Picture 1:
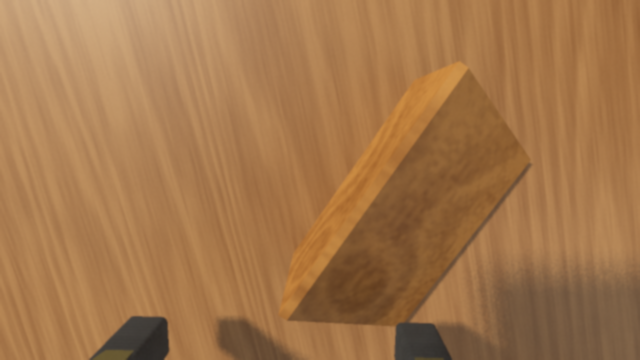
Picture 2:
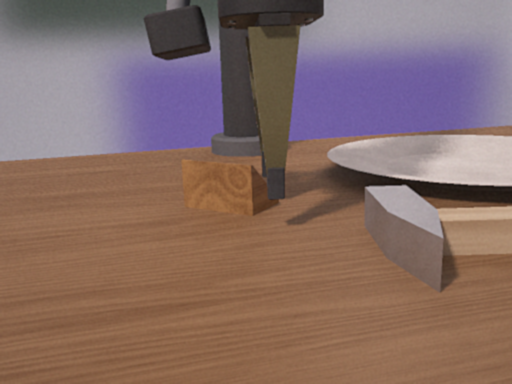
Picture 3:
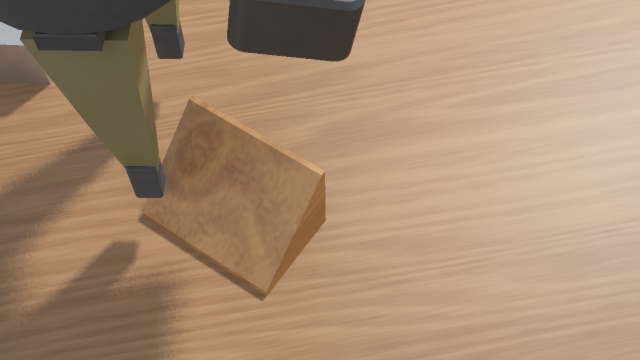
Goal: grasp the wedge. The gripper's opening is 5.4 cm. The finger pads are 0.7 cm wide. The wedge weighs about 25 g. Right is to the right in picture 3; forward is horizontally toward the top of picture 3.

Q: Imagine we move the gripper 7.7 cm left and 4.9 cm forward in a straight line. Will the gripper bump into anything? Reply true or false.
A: true
